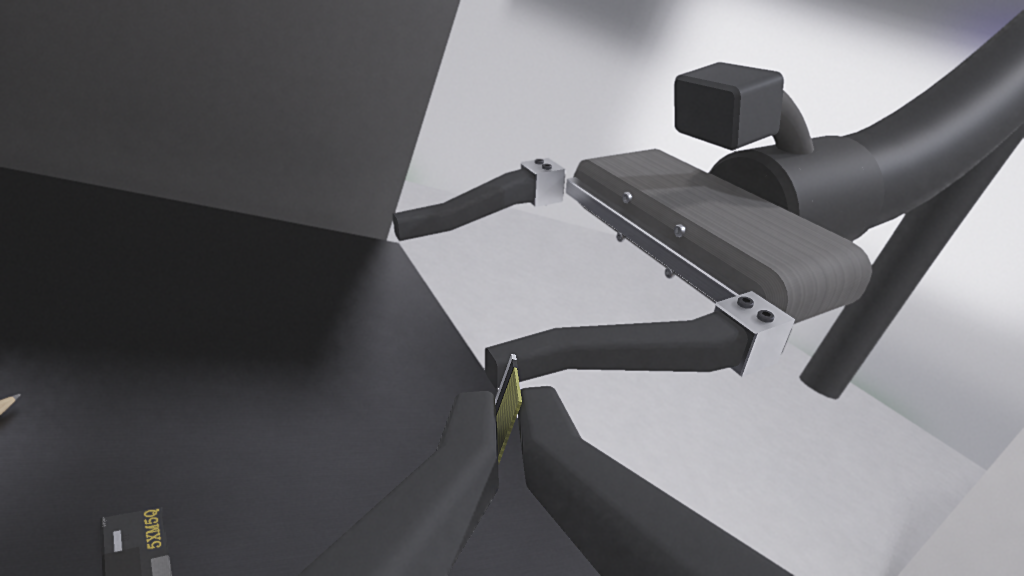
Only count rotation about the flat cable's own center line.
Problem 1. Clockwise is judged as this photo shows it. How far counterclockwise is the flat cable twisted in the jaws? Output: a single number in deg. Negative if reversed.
-23

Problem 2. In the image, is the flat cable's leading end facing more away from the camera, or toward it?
away
